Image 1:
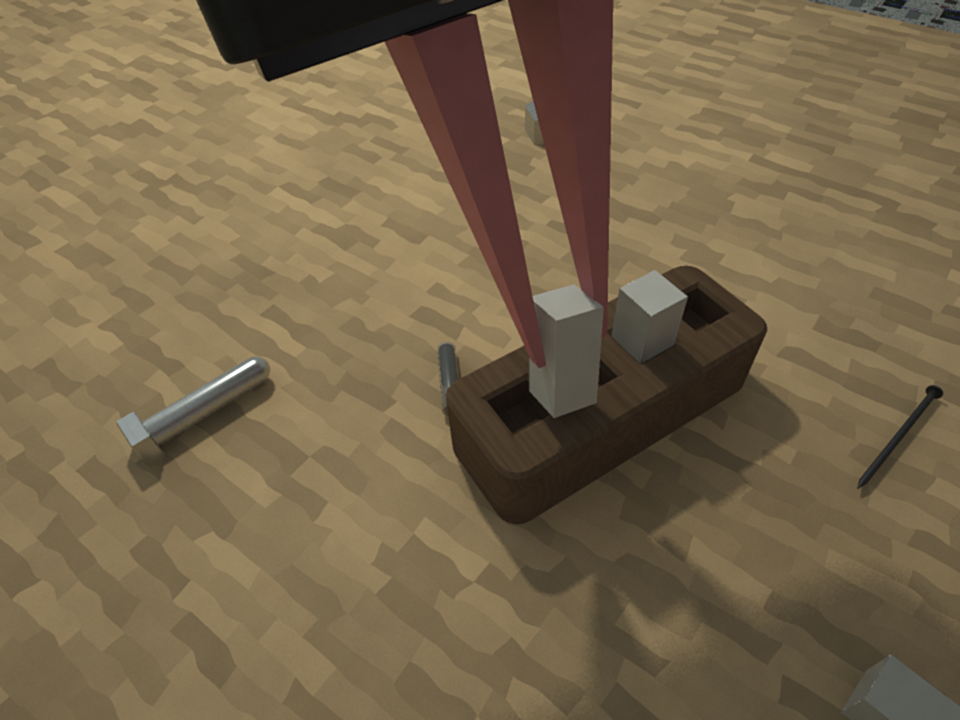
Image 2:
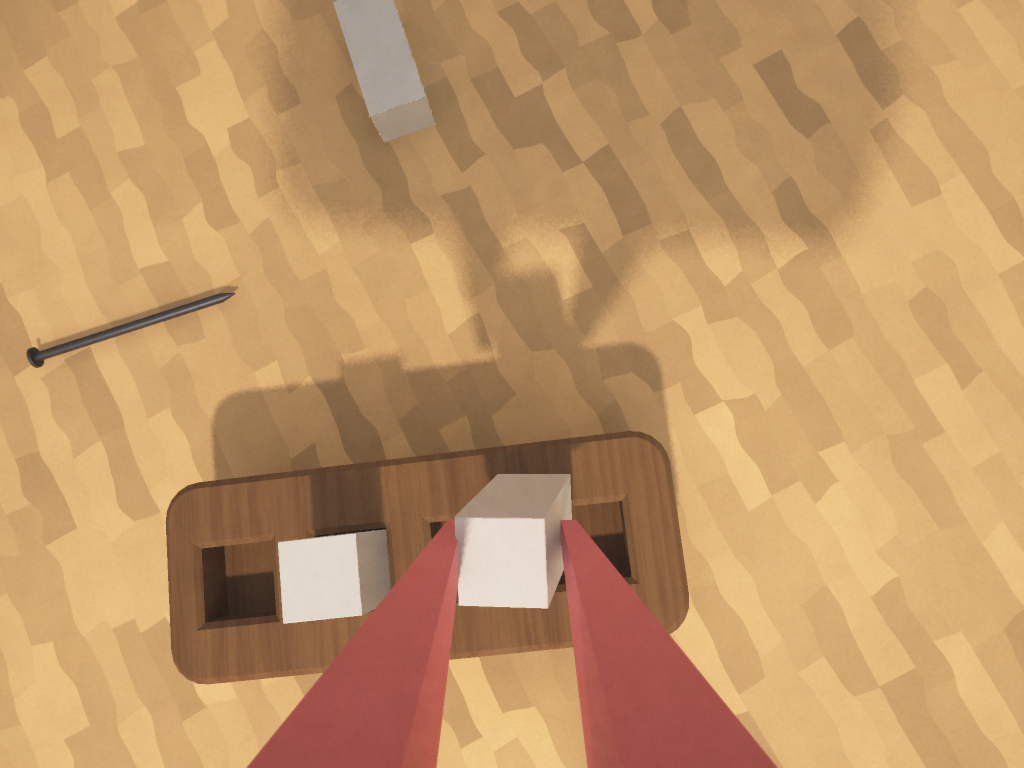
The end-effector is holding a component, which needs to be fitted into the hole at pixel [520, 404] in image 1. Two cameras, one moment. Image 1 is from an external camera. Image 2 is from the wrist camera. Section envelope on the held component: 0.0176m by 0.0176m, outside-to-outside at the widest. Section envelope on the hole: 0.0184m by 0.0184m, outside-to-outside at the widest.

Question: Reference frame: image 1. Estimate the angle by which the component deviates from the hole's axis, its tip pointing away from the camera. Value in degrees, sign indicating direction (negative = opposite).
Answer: -16
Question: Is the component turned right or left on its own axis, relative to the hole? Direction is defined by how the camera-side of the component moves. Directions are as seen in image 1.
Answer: left
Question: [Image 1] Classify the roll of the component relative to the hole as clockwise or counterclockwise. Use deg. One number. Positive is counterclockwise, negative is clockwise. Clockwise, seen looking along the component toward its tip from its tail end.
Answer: -6
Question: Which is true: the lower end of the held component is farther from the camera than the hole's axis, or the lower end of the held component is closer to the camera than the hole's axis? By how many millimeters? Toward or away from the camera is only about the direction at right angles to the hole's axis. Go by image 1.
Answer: closer, 0.1 mm
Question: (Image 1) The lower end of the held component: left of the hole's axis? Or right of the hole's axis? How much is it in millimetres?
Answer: right, 15.1 mm
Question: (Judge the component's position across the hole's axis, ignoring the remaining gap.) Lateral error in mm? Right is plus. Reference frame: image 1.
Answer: 15.1 mm
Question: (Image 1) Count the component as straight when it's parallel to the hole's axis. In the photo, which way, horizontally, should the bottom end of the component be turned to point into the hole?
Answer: Left
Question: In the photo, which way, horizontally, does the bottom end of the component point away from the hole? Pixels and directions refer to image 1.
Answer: Right
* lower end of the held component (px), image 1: [562, 397]
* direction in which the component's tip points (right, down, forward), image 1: [0.04, 0.82, 0.57]
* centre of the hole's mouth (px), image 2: [589, 543]
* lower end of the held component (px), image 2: [535, 510]
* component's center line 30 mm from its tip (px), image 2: [510, 547]
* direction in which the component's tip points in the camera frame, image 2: [0.19, -0.10, 0.98]
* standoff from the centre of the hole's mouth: 6.0 mm
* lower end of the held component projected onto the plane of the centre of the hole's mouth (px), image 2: [536, 509]
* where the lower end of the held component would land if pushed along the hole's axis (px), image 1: [561, 406]
